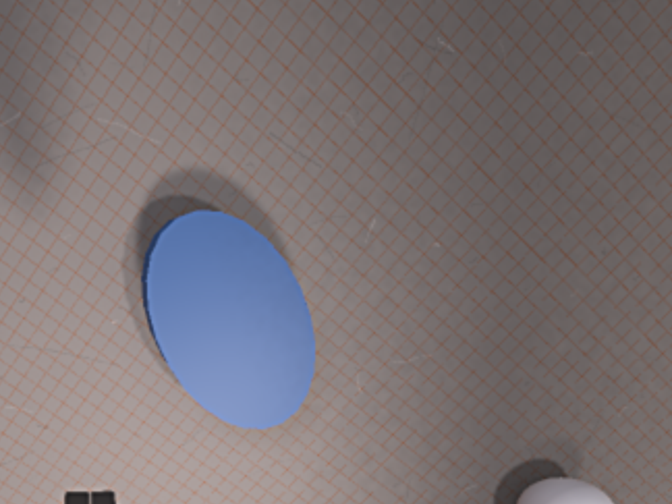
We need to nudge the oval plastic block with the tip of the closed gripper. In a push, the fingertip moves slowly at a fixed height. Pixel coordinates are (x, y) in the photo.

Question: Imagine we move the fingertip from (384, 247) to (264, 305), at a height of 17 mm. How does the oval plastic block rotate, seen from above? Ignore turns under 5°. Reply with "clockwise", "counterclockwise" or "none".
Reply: none
